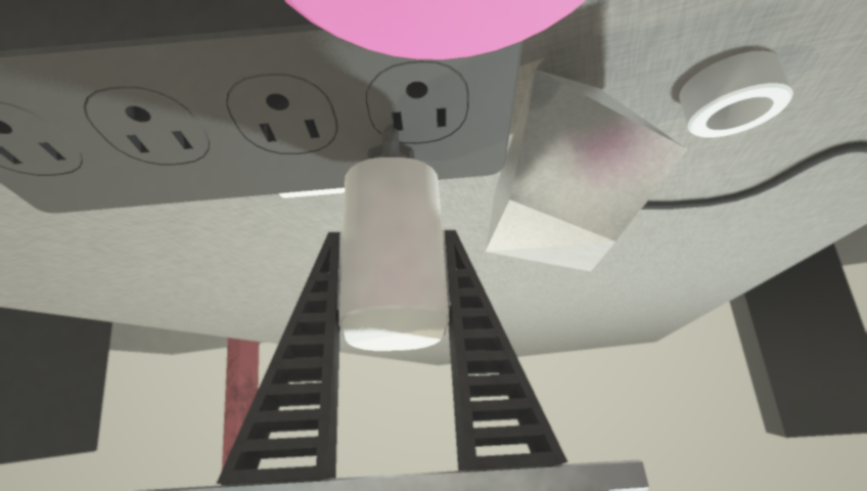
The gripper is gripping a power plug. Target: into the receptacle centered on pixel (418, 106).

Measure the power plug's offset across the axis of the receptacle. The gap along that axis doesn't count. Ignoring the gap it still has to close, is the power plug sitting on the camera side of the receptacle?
No
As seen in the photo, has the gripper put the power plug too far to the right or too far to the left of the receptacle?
It has put it too far to the left.
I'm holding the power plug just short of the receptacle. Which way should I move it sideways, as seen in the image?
Right.
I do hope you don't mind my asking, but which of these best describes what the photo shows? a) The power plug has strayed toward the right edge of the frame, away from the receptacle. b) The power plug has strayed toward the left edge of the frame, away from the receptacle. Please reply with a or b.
b
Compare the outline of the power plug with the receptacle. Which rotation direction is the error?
Clockwise
